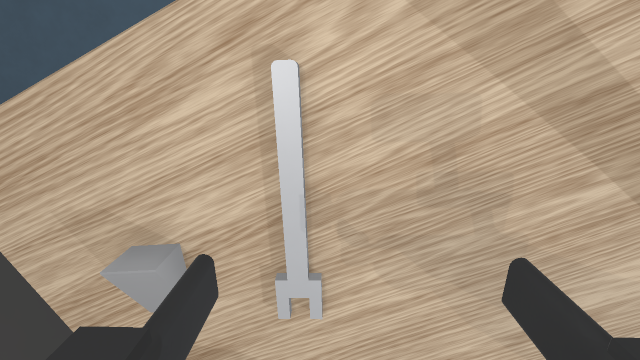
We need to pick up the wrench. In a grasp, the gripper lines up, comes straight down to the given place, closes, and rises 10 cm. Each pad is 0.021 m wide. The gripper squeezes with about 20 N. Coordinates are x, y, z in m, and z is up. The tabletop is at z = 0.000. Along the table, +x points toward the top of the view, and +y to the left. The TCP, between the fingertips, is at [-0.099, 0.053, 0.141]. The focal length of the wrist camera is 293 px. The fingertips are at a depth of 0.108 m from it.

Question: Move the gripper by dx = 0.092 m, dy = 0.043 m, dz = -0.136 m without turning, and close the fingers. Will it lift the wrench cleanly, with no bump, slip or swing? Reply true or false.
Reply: false

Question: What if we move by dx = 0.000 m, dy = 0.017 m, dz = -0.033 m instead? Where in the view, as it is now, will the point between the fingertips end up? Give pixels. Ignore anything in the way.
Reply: [315, 232]

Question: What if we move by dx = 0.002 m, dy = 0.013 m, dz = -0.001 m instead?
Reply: [322, 269]

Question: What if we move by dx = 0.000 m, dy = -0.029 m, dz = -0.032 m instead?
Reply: [414, 235]

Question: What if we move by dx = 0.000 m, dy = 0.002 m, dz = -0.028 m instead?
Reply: [348, 239]

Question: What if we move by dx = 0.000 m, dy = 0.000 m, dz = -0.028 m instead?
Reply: [352, 239]

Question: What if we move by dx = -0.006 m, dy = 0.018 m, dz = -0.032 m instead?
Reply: [313, 244]

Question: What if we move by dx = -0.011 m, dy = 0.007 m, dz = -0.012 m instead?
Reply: [337, 280]

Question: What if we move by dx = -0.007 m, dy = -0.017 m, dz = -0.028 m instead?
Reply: [387, 253]
